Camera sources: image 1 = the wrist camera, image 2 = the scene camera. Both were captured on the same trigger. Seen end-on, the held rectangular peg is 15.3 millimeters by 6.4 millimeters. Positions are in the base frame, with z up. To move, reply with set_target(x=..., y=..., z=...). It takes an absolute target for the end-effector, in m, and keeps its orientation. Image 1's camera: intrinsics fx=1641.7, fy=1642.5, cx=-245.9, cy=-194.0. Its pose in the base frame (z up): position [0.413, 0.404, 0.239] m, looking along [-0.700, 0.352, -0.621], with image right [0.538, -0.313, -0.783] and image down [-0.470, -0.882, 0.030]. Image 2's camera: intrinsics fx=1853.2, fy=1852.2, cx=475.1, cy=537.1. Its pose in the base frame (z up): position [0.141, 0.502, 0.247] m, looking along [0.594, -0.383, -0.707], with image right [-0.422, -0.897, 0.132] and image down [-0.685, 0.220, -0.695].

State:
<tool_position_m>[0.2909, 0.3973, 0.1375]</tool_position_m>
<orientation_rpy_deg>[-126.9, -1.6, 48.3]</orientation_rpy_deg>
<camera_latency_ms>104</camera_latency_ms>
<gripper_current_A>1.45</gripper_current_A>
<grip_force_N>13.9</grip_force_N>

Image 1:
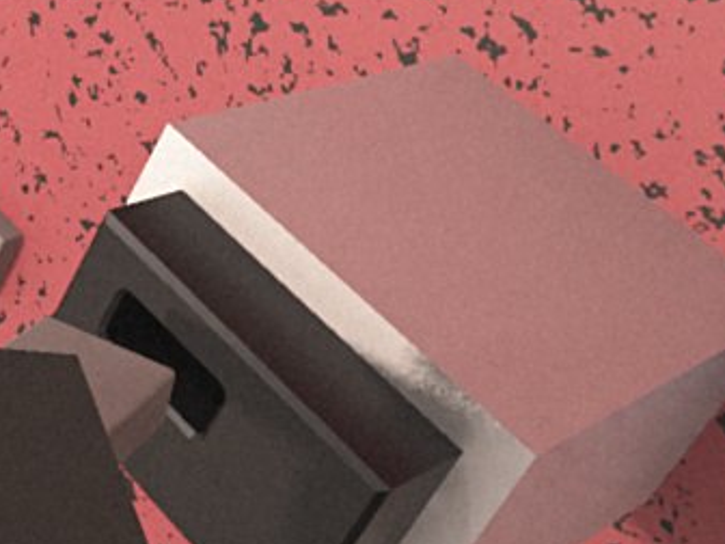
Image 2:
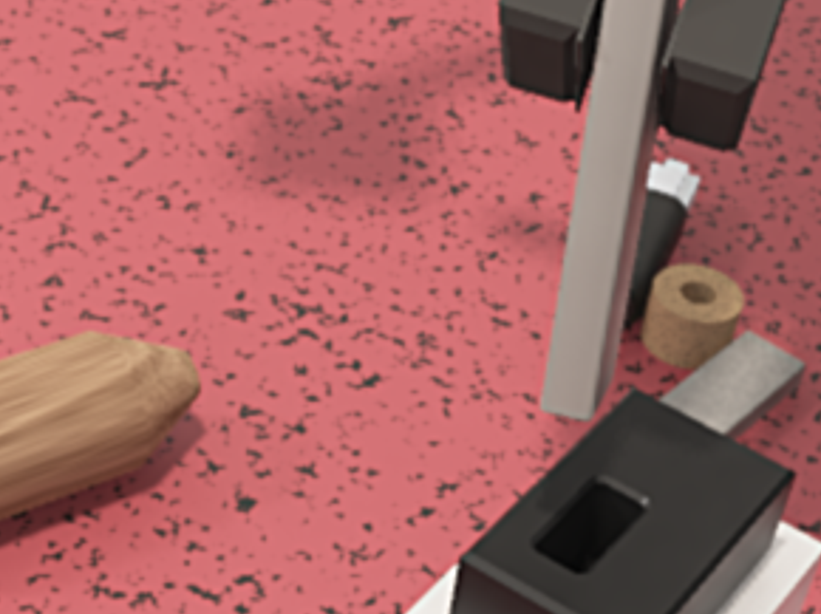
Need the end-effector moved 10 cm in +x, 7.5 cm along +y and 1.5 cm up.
set_target(x=0.3909, y=0.4723, z=0.1525)
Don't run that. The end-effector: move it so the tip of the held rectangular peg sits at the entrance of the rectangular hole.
set_target(x=0.2842, y=0.3956, z=0.1214)
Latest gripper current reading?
1.45 A
